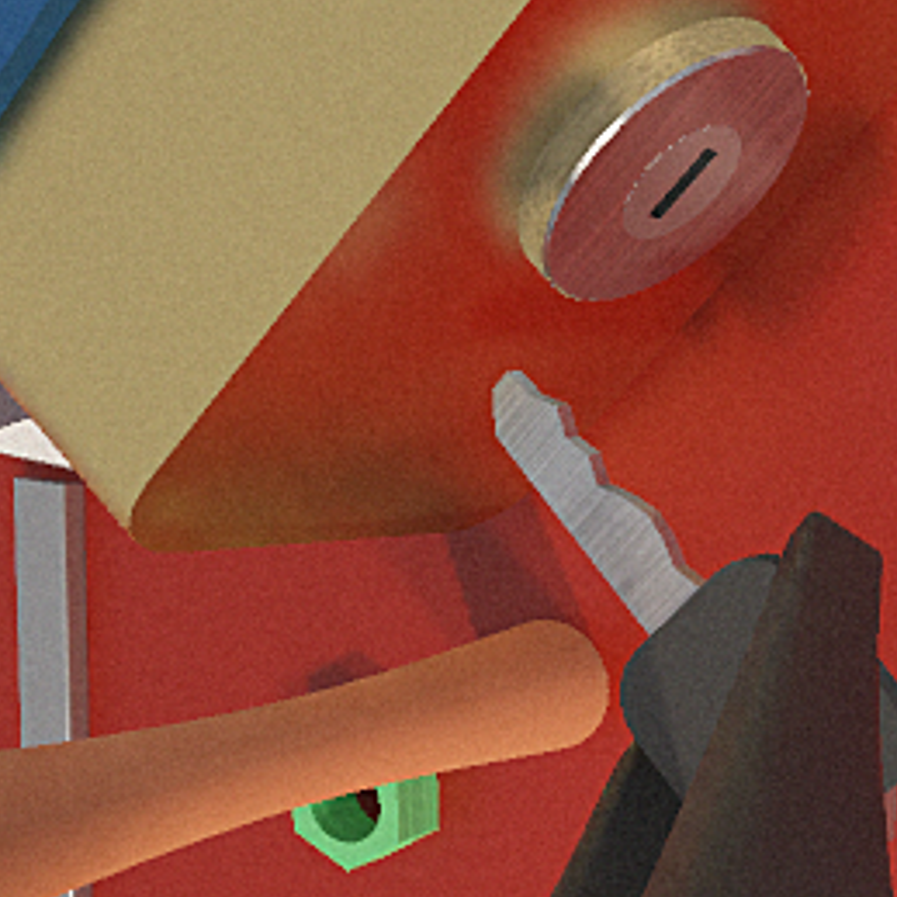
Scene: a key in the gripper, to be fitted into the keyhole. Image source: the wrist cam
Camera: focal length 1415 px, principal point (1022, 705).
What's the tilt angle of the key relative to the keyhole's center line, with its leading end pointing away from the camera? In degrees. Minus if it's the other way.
-1

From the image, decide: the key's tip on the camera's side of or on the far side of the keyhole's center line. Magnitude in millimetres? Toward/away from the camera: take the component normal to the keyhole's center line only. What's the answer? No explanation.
camera's side, 5 mm

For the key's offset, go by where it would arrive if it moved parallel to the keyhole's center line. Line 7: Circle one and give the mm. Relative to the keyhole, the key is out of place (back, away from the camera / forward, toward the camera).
Forward, toward the camera, 5 mm

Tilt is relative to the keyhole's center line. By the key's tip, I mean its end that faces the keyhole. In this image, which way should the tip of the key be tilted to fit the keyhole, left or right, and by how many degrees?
Left, 3 degrees

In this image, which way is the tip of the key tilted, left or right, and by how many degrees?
Right, 3 degrees

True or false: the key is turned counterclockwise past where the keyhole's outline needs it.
True

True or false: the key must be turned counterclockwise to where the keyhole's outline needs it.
False
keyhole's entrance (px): (682, 183)
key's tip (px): (506, 380)
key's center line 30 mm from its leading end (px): (707, 640)
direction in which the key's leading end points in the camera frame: [-0.61, -0.79, 0.02]
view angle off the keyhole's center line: 65 deg
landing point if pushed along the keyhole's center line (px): (465, 331)
